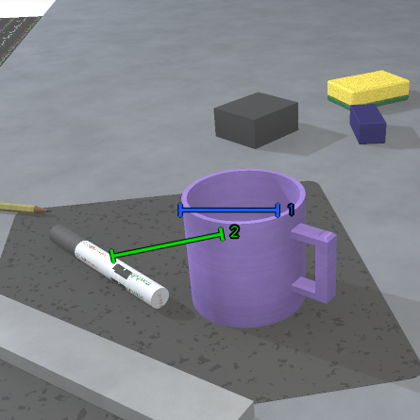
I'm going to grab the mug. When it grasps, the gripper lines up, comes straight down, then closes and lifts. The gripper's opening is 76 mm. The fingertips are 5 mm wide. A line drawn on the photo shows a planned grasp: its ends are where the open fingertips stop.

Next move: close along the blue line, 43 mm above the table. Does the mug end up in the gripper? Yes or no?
No
